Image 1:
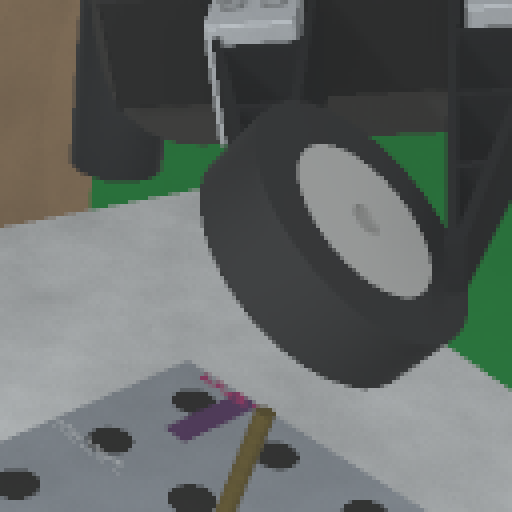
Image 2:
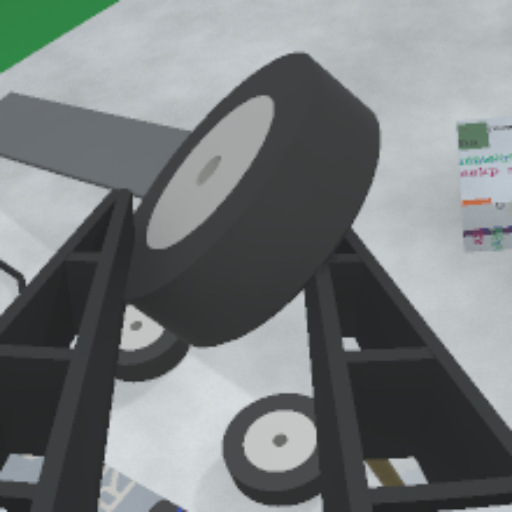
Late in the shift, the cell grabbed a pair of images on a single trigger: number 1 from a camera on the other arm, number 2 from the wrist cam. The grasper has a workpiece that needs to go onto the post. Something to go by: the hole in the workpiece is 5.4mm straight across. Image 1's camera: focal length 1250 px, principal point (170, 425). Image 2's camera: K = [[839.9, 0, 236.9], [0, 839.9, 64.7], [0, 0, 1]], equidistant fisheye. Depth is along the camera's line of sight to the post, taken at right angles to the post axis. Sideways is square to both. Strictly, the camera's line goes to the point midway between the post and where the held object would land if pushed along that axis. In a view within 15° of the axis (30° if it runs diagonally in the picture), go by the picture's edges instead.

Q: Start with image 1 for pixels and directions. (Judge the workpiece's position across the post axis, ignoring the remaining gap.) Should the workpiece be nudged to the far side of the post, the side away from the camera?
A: Yes
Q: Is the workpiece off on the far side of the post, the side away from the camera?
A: No
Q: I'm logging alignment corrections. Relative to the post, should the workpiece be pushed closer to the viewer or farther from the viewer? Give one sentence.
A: It should be pushed farther from the viewer.
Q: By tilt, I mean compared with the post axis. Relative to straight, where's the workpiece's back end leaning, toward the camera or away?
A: It's leaning toward the camera.
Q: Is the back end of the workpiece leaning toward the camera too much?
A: Yes
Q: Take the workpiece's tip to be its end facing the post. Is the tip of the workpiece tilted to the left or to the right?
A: The tip is tilted to the left.
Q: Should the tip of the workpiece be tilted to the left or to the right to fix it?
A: The tip should be tilted to the right.
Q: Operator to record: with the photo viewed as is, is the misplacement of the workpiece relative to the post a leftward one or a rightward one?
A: Leftward
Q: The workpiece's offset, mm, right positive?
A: -2.4 mm
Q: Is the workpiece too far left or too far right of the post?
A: left
